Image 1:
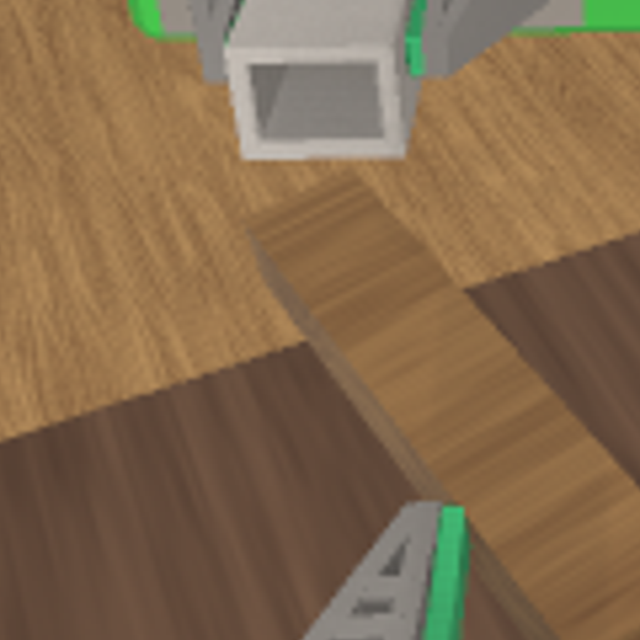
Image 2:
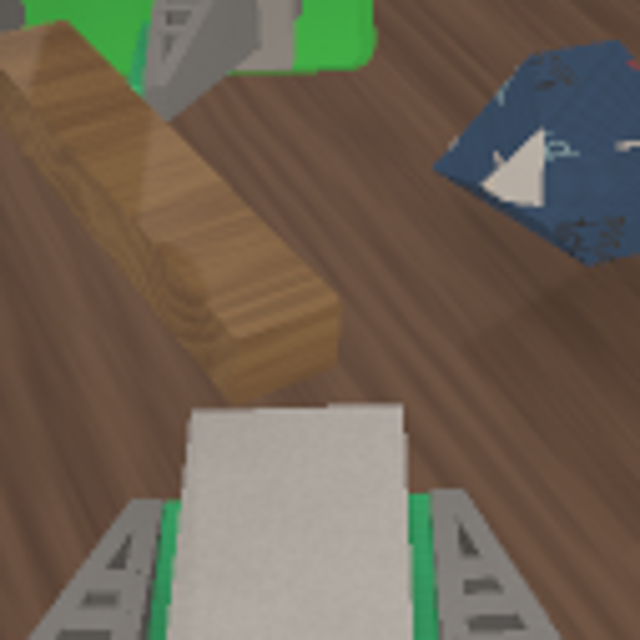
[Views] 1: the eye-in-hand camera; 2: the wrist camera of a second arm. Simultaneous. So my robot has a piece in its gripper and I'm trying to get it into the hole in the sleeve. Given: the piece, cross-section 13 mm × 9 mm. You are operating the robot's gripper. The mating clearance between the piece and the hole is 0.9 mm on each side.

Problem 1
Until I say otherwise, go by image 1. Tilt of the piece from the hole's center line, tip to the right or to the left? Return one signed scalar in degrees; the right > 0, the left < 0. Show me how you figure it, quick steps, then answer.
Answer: Tip at [308, 224]
50 mm back along its center line: [532, 501]
If it were straight, that would be at [202, 586]
The difference has a component of 294.6 px to the right
At about 11.59 px/mm, that's 294.6 / 11.59 = 25.4 mm
Its back end leans asin(25.4 / 50) = 31° that way, so its tip points to the left
=> -31
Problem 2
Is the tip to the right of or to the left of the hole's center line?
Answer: right
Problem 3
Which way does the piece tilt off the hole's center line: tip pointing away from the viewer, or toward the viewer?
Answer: away
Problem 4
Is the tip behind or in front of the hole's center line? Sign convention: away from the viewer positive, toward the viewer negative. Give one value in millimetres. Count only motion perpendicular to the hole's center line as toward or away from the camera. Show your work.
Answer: Image 1: tip at [308, 224], hole at [316, 103]
Image 2: tip at [288, 353], hole at [301, 467]
Let g be the gap along the axis, d the offset away from image 1's camera, and s the offset to the right in image 1
s ≈ 3.1 mm
In image 1 it looks 12.9 mm out along the axis: 0.57 g + 0.82 d - 0.01 s = 12.9
In image 2 it looks 11.6 mm out along the axis: 0.74 g - 0.61 d - 0.28 s = 11.6
Solving: g = 19.0 mm, d = 2.6 mm
=> 2.6
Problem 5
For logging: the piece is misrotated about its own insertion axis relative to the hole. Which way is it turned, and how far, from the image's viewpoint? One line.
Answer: counterclockwise 7 degrees
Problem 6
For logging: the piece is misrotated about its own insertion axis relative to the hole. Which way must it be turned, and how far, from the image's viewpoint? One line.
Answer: clockwise 7 degrees
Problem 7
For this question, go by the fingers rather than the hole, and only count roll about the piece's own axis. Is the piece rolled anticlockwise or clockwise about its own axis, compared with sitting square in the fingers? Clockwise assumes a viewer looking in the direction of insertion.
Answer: anticlockwise
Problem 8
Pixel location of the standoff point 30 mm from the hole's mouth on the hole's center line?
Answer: [265, 262]
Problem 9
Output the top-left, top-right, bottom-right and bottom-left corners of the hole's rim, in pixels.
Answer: [247, 66], [374, 63], [383, 140], [260, 142]
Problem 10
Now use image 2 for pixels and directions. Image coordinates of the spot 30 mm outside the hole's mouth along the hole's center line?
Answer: [307, 260]
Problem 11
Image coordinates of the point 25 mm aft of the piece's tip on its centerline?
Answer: [177, 230]
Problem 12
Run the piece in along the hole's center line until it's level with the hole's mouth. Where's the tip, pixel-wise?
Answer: [282, 493]
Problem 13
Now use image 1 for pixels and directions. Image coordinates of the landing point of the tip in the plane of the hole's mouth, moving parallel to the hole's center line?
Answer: [336, 128]
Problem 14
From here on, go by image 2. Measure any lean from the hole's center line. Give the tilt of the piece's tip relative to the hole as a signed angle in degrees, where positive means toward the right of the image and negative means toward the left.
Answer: +33°
